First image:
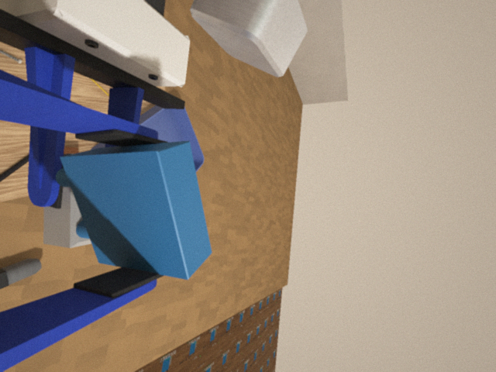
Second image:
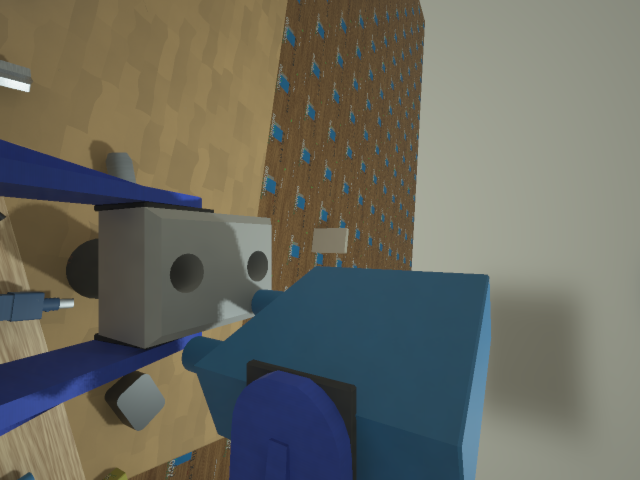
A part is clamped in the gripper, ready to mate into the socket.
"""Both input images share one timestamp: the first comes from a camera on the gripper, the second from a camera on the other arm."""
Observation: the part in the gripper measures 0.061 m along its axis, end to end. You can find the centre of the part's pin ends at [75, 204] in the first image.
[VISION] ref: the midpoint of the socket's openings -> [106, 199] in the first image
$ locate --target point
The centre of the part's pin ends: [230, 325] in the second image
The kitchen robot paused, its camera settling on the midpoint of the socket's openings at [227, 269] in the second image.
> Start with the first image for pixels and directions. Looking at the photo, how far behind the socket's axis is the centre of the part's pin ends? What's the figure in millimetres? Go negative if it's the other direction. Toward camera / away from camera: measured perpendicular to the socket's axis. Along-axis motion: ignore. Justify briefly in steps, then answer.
The first image: tip at [75, 204], socket at [106, 199]
The second image: tip at [230, 325], socket at [227, 269]
Let g be the gap along the axis, d the offset away from the first image's camera, and s the offset downward in the first image
s ≈ 2.6 mm
In the first image it looks -11.9 mm out along the axis: 0.6 g + 0.8 d - 0.01 s = -11.9
In the second image it looks 14.9 mm across the axis (down is positive): -1.0 d - 0.03 s = 14.9
Solving: g = 0.2 mm, d = -15.0 mm
Final answer: -15.0
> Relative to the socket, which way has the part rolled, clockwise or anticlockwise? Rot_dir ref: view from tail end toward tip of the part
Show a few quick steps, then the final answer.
Across its tip, its midline runs from [62, 168] to [87, 236]
Matched to the socket, that would run from [75, 167] to [74, 240]
So it's rolled about 20° anticlockwise
Final answer: Anticlockwise
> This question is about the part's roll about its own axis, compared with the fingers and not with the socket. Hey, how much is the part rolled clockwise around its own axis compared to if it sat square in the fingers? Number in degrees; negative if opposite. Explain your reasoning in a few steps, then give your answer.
Across its tip, its midline runs from [62, 168] to [87, 236]
Square in the fingers, that would run from [75, 167] to [74, 240]
So it's rolled about 20° anticlockwise
Final answer: -20
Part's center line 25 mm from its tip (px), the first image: [115, 206]
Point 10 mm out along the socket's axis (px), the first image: [120, 200]
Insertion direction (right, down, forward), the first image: [-0.92, -0.01, 0.40]
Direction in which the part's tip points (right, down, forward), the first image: [-0.92, -0.01, 0.40]
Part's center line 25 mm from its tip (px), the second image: [307, 339]
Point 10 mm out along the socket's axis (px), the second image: [255, 271]
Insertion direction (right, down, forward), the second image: [-0.85, 0.00, 0.52]
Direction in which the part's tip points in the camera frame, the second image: [-0.85, 0.00, 0.52]
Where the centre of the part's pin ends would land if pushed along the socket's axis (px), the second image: [230, 324]
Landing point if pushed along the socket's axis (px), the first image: [74, 203]
